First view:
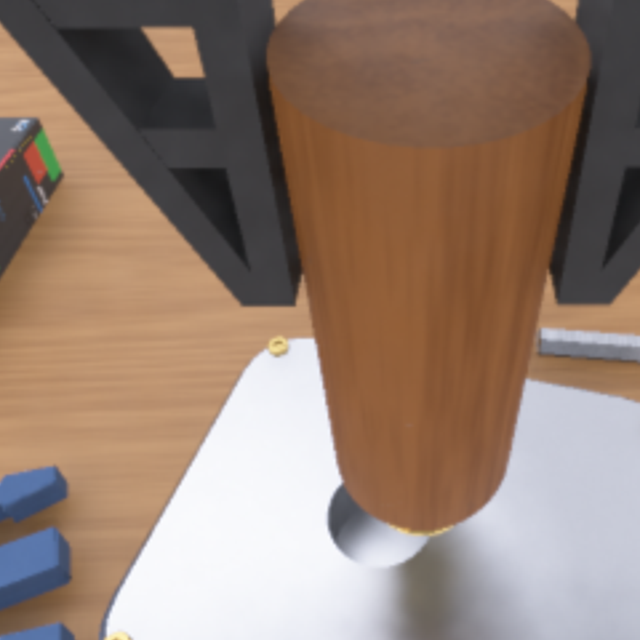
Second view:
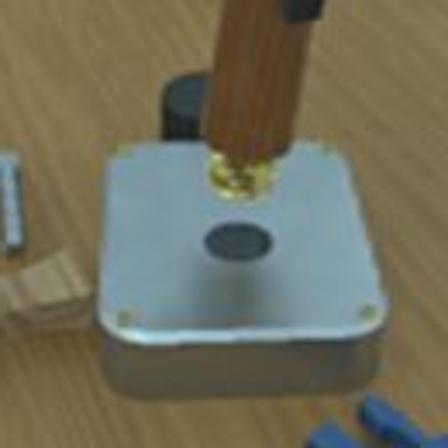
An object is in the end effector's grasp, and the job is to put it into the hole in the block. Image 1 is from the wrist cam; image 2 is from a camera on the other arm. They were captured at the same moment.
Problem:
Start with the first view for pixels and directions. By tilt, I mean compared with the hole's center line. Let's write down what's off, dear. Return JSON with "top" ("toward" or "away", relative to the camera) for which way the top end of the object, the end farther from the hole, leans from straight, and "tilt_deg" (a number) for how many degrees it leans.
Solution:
{"top": "toward", "tilt_deg": 7.5}

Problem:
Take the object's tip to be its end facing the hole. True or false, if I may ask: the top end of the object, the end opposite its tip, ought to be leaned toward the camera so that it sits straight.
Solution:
False

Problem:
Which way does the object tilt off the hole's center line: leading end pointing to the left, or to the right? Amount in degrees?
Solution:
0.0°

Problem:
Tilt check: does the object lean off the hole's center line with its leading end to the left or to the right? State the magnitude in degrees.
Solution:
0.0°

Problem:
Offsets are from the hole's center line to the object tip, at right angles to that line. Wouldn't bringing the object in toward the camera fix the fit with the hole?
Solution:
No

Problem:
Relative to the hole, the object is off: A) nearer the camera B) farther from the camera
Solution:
A
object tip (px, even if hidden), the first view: (421, 481)
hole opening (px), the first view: (380, 512)
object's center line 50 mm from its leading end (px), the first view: (425, 241)
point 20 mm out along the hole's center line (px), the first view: (374, 440)
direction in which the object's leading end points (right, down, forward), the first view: [-0.01, 0.64, 0.76]
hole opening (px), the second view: (238, 241)
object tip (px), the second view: (238, 184)
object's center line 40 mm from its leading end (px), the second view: (265, 30)
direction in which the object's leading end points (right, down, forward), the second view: [-0.18, 0.86, 0.48]
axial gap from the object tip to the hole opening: 12.1 mm
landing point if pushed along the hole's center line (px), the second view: (236, 226)
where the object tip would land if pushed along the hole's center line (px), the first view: (422, 522)
